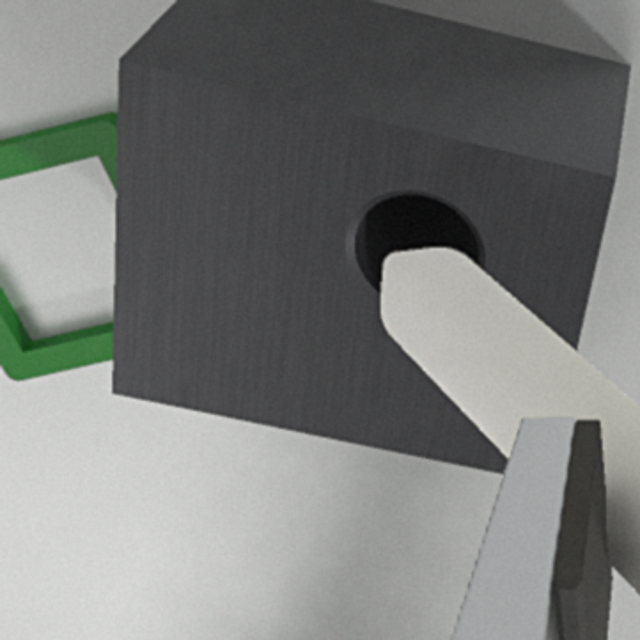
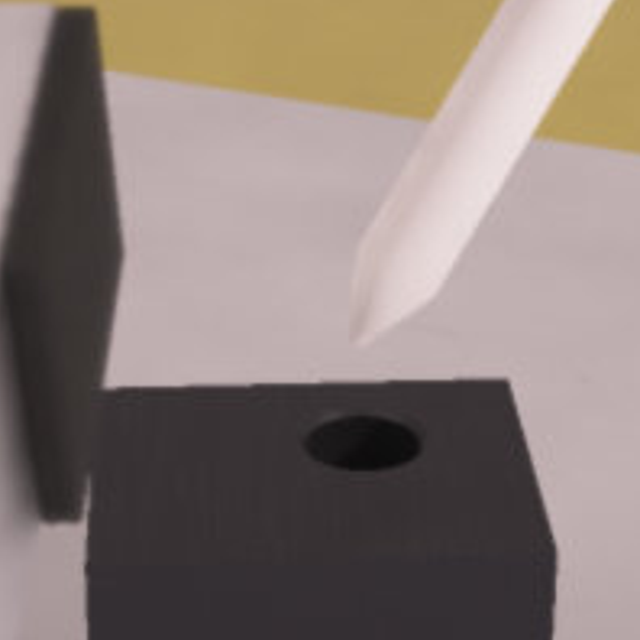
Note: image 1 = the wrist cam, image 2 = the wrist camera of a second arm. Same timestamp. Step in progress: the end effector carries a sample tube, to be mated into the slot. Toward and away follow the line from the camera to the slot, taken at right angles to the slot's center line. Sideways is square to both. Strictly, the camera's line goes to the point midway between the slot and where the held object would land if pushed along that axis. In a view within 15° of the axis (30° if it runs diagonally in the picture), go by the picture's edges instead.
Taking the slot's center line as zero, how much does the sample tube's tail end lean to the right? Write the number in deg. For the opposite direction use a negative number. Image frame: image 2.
29.2
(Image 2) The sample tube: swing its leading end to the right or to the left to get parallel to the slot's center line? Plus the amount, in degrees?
right, 29.2°
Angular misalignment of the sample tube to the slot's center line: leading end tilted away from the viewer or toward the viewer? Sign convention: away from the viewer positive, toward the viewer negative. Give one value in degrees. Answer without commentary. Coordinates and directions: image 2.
-12.6
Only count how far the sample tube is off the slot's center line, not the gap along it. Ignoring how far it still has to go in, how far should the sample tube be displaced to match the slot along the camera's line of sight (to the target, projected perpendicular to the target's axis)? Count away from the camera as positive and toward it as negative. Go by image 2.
-4.6 mm
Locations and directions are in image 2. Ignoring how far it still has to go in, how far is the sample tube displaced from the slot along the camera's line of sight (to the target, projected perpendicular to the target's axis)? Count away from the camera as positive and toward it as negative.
+4.6 mm
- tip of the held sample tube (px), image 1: [396, 265]
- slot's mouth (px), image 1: [415, 255]
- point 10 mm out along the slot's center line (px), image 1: [402, 291]
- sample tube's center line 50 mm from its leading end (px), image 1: [592, 451]
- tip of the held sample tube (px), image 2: [355, 341]
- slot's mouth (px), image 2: [362, 438]
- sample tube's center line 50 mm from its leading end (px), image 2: [540, 29]
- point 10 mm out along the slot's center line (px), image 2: [364, 374]
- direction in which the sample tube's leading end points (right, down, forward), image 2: [-0.51, 0.85, 0.15]
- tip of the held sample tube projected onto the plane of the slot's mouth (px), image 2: [353, 421]
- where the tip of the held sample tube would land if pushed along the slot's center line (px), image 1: [413, 220]
